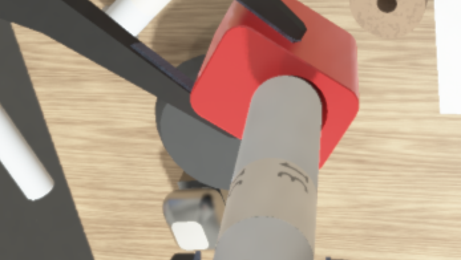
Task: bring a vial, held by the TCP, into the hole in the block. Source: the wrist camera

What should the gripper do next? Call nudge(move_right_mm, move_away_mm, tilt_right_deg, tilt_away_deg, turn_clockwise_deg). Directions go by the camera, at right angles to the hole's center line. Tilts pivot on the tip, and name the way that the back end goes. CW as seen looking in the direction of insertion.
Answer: nudge(1.5, 2.5, 0, 0, 0)
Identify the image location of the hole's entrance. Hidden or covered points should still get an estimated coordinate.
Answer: [291, 111]
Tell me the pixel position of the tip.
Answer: [285, 110]
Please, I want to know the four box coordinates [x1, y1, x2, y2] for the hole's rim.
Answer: [255, 75, 327, 145]
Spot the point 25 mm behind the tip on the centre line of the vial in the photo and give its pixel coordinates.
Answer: [280, 145]
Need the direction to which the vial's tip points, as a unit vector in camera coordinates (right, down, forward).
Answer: [0.04, -0.52, 0.85]
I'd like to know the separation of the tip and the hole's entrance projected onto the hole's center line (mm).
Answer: 6.9
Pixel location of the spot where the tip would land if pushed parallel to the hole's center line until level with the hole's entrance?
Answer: [287, 101]
